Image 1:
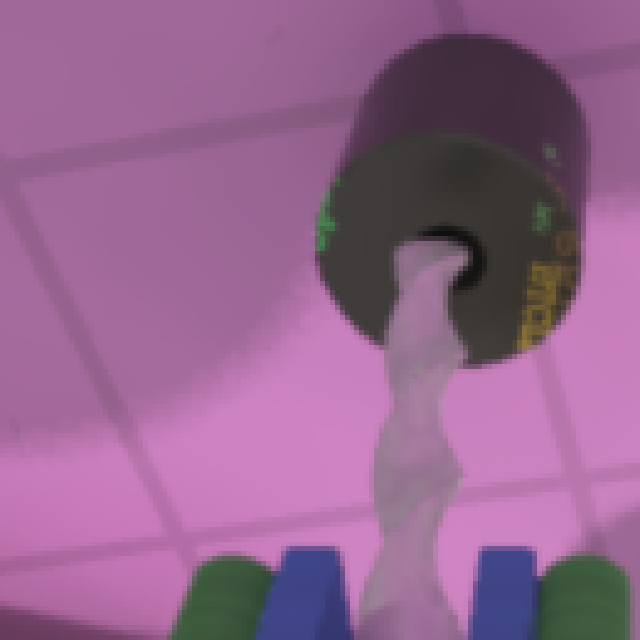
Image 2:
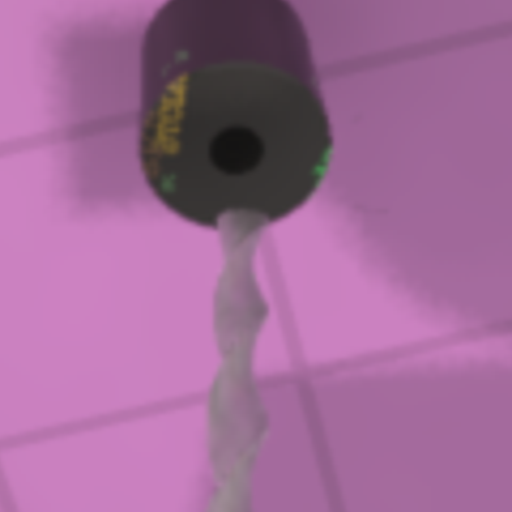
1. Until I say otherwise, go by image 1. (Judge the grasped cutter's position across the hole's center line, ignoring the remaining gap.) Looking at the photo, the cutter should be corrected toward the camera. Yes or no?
No
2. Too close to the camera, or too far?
Too close.
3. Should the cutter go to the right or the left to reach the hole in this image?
The right
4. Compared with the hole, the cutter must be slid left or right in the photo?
Right
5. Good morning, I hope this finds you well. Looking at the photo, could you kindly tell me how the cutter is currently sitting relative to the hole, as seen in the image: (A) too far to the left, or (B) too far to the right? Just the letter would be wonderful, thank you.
A
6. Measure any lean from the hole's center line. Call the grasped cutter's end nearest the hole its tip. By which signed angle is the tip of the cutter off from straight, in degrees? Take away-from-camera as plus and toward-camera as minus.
+1.7°
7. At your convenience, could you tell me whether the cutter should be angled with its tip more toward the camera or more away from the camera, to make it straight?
Toward
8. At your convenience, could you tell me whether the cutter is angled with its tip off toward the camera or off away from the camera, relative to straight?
Away
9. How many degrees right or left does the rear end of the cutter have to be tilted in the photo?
4.8° left.
